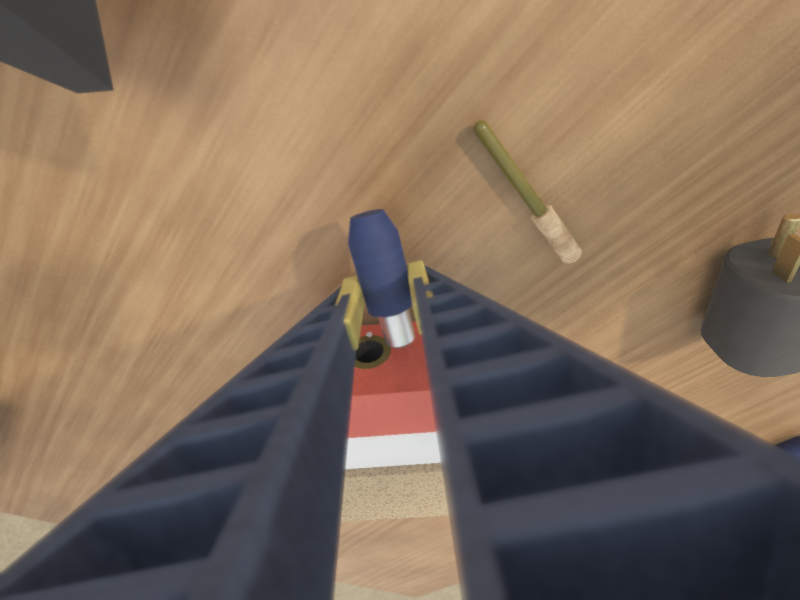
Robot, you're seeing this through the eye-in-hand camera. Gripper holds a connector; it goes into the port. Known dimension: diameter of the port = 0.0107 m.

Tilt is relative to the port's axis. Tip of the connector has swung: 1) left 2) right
2
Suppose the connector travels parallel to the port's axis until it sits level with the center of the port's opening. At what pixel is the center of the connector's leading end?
[402, 350]
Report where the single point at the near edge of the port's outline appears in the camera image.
[369, 362]
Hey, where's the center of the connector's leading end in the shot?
[401, 342]
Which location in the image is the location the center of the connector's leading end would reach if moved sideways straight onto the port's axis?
[366, 344]
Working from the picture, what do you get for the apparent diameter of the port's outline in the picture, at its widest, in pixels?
31 px
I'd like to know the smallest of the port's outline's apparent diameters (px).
22 px
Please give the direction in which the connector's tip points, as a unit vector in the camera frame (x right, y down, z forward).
[0.23, 0.90, 0.37]
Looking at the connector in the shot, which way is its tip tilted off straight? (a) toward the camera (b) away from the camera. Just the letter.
a
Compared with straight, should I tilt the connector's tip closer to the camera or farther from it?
Farther from the camera.
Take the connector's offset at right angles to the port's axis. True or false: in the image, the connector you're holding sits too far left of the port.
False
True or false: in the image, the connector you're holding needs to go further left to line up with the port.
True
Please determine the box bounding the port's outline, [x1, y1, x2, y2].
[353, 340, 383, 363]
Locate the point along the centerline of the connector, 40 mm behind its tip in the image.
[370, 227]
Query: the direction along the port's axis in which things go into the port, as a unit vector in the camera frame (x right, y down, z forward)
[0.09, 0.76, 0.64]
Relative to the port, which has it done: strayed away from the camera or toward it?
toward
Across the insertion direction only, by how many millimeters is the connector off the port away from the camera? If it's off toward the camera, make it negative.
-2.2 mm
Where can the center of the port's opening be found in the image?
[368, 351]
